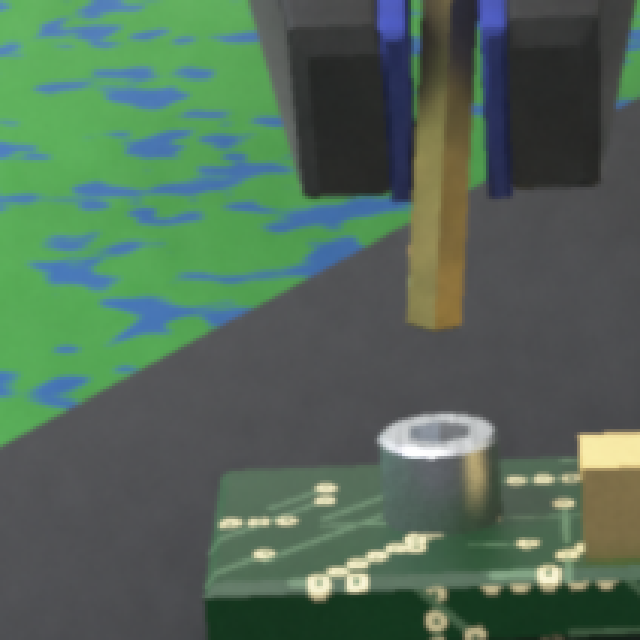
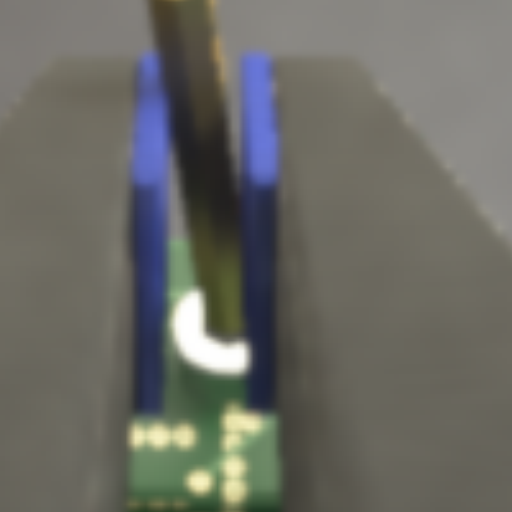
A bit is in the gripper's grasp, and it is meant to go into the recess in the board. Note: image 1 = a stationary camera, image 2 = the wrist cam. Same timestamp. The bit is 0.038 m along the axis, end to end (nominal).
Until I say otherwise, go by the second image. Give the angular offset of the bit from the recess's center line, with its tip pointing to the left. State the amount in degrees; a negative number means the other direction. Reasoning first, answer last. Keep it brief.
Tip at [228, 314]
30 mm back along its center line: [188, 53]
If it were straight, that would be at [232, 86]
The difference has a component of 44.9 px to the left
At about 14.95 px/mm, that's 44.9 / 14.95 = 3.0 mm
Its upper end leans asin(3.0 / 30) = 6° that way, so its tip points to the right
Answer: -6

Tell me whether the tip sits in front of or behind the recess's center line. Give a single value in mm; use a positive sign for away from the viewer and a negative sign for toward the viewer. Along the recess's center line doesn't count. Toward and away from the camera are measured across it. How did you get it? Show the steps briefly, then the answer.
The second image: tip at [228, 314], recess at [226, 324]
The first image: tip at [433, 321], recess at [438, 431]
Let g be the gap along the axis, d the offset away from the second image's camera, and s the offset to the right in the second image
s ≈ 0.1 mm
In the second image it looks 0.8 mm out along the axis: 0.5 g + 0.87 d = 0.8
In the first image it looks 8.3 mm out along the axis: 0.95 g - 0.32 d + 0.01 s = 8.3
Solving: g = 7.6 mm, d = -3.4 mm
Answer: -3.4

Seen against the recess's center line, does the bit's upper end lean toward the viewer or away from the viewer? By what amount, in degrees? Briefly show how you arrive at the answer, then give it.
Tip at [228, 314]
30 mm back along its center line: [188, 53]
If it were straight, that would be at [232, 86]
The difference has a component of 34.0 px away from the viewer
At about 11.78 px/mm, that's 34.0 / 11.78 = 2.9 mm
Its upper end leans asin(2.9 / 30) = 6° that way, so its tip points toward the viewer
Answer: 6° away
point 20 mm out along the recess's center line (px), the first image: [425, 170]
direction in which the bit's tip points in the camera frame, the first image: [-0.07, 0.83, 0.56]
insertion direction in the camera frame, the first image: [0.03, 0.88, 0.48]
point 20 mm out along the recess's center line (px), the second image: [229, 191]
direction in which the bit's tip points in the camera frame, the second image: [0.10, 0.73, 0.67]
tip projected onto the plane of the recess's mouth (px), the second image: [227, 360]
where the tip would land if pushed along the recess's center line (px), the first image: [438, 416]
